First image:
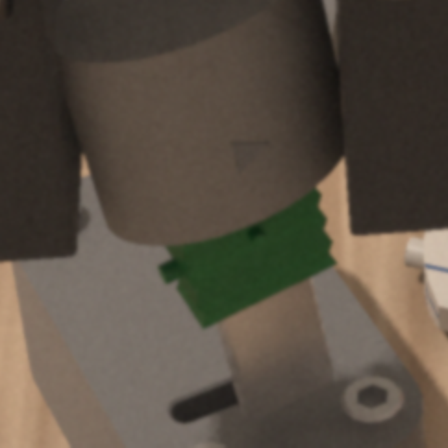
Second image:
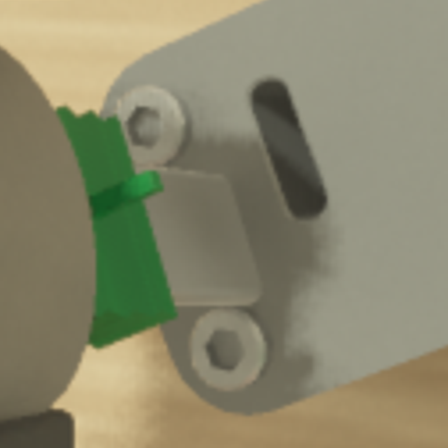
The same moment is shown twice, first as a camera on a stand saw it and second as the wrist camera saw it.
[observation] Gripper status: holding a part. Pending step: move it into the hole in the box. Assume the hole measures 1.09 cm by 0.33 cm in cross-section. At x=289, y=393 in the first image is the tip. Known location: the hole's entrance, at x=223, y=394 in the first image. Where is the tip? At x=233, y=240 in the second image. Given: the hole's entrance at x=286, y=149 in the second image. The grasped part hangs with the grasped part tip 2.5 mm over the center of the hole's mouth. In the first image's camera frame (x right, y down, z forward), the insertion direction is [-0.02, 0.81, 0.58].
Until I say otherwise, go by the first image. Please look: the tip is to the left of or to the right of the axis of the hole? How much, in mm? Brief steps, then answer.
Tip at x=289, y=393, hole at x=223, y=394
Gap along the axis ≈ 2.5 mm
Pushed straight in, it lands at x=290, y=411
Its miss has a component of 65.5 px to the right
Scale that way ≈ 10.09 px/mm
Offset = 65.5 / 10.09 = 6.5 mm
Final answer: Right, 6.5 mm

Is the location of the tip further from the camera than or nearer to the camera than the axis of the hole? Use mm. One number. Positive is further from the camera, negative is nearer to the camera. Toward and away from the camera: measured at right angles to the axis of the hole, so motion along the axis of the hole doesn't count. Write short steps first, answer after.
The first image: tip at x=289, y=393, hole at x=223, y=394
The second image: tip at x=233, y=240, hole at x=286, y=149
Let g be the gap along the axis, d the offset away from the first image's camera, and s the offset to the right in the first image
s ≈ 6.5 mm
In the first image it looks -0.8 mm out along the axis: 0.7 g + 0.71 d - 0.01 s = -0.8
In the second image it looks 4.5 mm out along the axis: 0.41 g - 0.91 d + 0.05 s = 4.5
Solving: g = 2.5 mm, d = -3.5 mm
Final answer: -3.5

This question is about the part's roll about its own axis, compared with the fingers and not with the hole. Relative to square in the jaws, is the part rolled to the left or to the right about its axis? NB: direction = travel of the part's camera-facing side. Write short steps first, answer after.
Across its tip, its midline runs from x=245, y=415 to x=331, y=372
Square in the fingers, that would run from x=241, y=401 to x=336, y=386
So it's rolled about 24° to the right
Final answer: Right

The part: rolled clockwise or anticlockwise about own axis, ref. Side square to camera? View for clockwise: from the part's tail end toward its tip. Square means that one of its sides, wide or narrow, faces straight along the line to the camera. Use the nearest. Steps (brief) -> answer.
Across its tip, its midline runs from x=245, y=415 to x=331, y=372
Square to the camera, that would run from x=242, y=407 to x=335, y=380
So it's rolled about 14° anticlockwise
Final answer: Anticlockwise

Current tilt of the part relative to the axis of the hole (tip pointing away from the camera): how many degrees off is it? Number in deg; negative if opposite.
3

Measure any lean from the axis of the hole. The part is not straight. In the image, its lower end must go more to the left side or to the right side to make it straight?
left

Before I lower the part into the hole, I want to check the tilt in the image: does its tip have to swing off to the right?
No
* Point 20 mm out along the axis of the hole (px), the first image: x=206, y=248
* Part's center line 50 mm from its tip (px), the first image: x=188, y=18
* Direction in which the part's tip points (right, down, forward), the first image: [0.08, 0.77, 0.63]
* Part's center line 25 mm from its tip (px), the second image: x=40, y=226
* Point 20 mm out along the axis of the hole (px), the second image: x=160, y=161
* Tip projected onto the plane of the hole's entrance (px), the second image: x=247, y=237

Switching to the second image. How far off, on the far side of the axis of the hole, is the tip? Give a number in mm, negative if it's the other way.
4.1

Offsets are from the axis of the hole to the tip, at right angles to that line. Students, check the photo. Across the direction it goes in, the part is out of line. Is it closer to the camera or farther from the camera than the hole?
Farther
